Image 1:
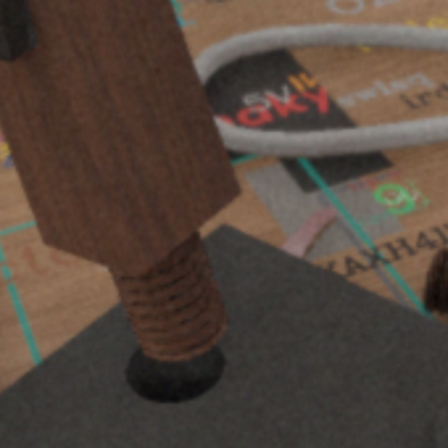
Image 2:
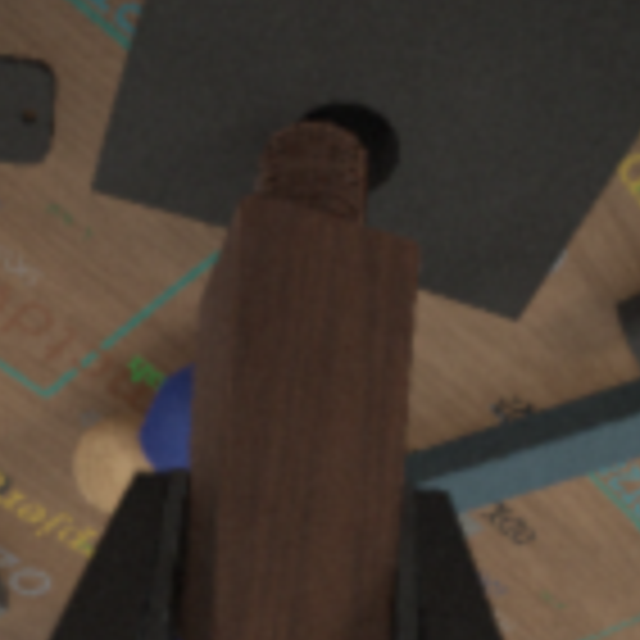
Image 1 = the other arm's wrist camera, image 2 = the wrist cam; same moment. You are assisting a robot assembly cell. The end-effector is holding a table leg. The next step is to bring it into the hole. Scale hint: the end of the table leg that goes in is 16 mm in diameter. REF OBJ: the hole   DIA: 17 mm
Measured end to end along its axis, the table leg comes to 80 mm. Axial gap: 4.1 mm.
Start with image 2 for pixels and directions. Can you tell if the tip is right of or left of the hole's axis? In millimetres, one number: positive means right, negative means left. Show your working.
Tip at [313, 161], hole at [343, 150]
Gap along the axis ≈ 4.1 mm
Pushed straight in, it lands at [314, 147]
Its miss has a component of 28.5 px left
Scale that way ≈ 6.73 px/mm
Offset = 28.5 / 6.73 = 4.2 mm
Answer: -4.2
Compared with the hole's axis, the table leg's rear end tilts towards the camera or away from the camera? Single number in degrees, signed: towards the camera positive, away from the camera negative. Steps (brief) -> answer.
Tip at [313, 161]
50 mm back along its center line: [292, 447]
If it were straight, that would be at [297, 399]
The difference has a component of 52.9 px away from the camera
At about 6.24 px/mm, that's 52.9 / 6.24 = 8.5 mm
Its rear end leans asin(8.5 / 50) = 10° that way, so its tip points towards the camera
Answer: -10
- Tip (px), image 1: [184, 333]
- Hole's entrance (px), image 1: [175, 366]
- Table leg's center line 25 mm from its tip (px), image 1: [137, 207]
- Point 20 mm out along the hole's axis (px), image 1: [156, 275]
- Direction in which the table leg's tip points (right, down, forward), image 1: [0.25, 0.70, 0.67]
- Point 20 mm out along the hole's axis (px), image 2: [340, 225]
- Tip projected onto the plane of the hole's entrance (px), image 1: [187, 350]
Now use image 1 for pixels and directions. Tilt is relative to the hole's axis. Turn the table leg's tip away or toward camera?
away
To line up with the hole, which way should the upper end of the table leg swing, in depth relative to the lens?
Toward the lens
